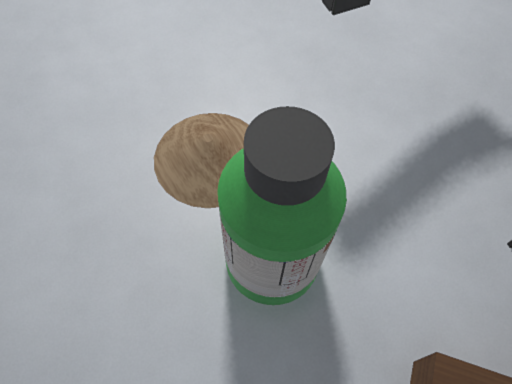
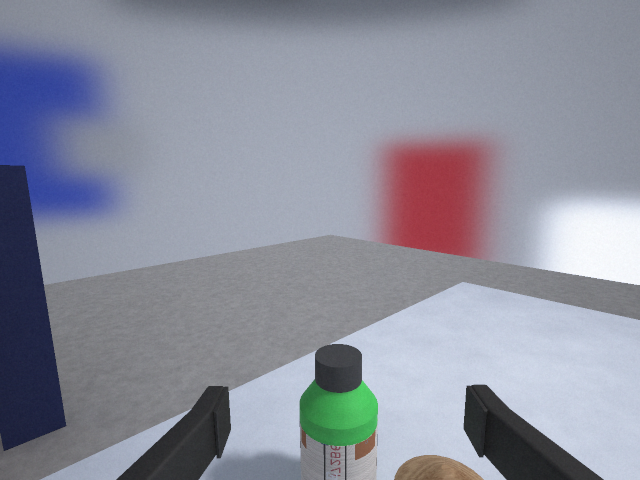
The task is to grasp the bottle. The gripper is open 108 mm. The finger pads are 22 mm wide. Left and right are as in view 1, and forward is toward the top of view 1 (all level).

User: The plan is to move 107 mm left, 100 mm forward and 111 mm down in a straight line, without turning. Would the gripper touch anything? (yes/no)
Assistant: yes
